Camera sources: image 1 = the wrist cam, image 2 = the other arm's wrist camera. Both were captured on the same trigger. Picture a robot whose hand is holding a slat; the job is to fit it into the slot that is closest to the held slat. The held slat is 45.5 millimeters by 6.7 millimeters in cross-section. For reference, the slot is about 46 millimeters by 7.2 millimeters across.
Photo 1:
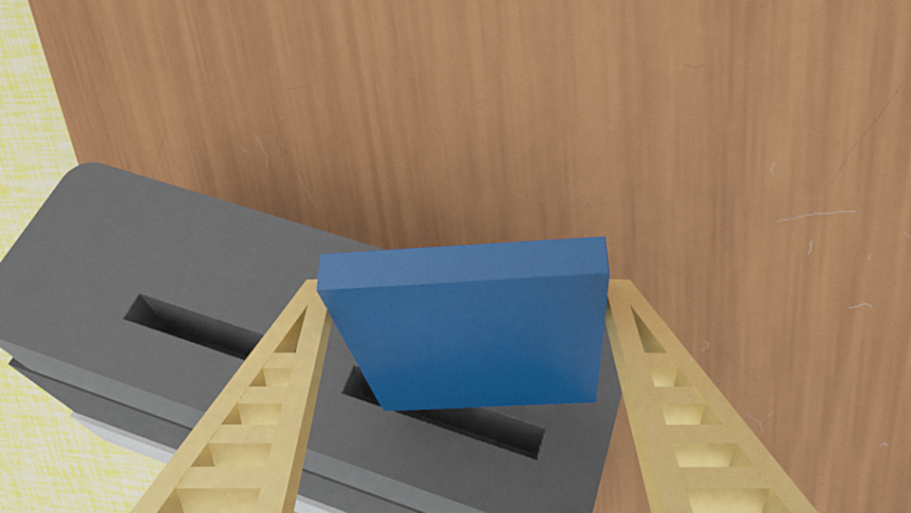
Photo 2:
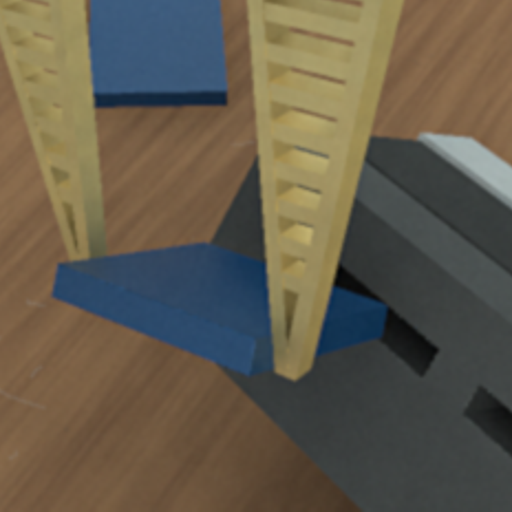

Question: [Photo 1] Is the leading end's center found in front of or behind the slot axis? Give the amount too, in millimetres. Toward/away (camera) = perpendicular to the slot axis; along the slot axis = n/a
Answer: behind, 1.8 mm
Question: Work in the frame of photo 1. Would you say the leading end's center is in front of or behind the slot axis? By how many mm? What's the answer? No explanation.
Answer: behind, 1.8 mm
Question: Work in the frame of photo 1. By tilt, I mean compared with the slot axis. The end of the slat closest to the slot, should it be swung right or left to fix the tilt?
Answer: It should be swung left.
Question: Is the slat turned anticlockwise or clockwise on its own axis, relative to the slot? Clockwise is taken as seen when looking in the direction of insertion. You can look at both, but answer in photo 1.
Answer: anticlockwise
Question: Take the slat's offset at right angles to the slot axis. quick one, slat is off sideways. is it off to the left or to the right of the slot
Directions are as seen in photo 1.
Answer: to the right
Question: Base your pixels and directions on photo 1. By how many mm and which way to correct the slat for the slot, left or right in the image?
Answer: 9.9 mm left
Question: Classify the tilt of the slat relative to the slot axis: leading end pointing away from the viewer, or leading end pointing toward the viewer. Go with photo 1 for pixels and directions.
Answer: toward
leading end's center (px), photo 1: [488, 392]
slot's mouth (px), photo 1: [442, 410]
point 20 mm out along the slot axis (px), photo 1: [441, 379]
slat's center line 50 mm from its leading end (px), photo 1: [462, 275]
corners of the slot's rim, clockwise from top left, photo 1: [354, 364], [545, 428], [536, 459], [341, 393]
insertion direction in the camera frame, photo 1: [0.00, 0.49, 0.87]
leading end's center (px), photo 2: [290, 287]
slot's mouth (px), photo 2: [350, 294]
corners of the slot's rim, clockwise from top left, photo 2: [284, 217], [438, 349], [422, 378], [270, 244]
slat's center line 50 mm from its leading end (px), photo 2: [160, 314]
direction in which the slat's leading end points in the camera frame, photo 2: [0.58, 0.10, 0.81]
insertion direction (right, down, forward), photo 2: [0.66, 0.16, 0.74]
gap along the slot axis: 8.1 mm
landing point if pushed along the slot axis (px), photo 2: [311, 286]
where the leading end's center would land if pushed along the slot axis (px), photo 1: [486, 404]
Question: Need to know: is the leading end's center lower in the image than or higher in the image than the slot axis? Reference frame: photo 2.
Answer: higher
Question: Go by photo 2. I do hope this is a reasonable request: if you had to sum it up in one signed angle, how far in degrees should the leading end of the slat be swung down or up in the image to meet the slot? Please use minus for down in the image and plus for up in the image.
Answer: -5°
